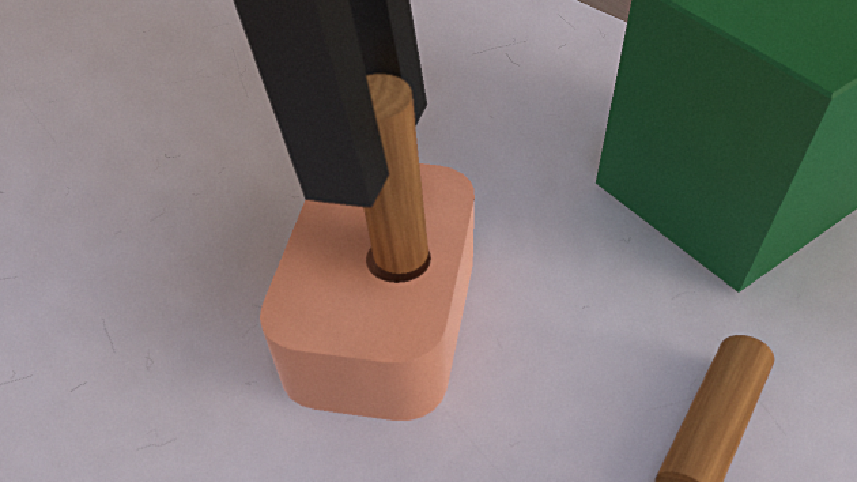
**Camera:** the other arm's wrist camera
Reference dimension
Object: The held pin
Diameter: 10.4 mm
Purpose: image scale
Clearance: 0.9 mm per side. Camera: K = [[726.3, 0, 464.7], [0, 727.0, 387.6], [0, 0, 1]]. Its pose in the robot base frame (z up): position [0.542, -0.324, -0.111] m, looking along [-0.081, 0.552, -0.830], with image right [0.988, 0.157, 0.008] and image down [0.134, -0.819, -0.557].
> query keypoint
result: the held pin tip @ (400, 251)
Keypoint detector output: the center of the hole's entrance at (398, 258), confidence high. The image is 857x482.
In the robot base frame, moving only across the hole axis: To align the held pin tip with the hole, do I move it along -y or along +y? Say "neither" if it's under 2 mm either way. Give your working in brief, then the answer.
Move right ≈ -0.6 mm, along [0.96, 0.27, 0.00]
Move farther from the camera ≈ -1.2 mm, along [-0.27, 0.96, 0.00]
y: -0.6 × 0.27 + -1.2 × 0.96 = -1.3 mm
Answer: neither

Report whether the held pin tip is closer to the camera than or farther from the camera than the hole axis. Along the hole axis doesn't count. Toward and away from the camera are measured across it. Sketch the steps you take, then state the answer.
Leading end at (400, 251), hole at (398, 258)
Gap along the axis ≈ 0.5 mm
Pushed straight in, it lands at (401, 253)
Its miss has a component of 4.7 px farther from the camera
Scale that way ≈ 3.89 px/mm
Offset = 4.7 / 3.89 = 1.2 mm
Answer: farther

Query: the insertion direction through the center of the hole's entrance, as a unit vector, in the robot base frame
[0.00, 0.00, -1.00]

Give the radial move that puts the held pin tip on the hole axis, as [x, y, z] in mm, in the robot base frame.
[-0.2, -1.3, 0.0]

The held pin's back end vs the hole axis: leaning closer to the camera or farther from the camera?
closer
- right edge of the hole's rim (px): (430, 255)
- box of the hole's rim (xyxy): [366, 235, 430, 282]
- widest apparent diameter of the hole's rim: 65 px
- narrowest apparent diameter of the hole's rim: 47 px
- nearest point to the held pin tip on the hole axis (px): (398, 256)
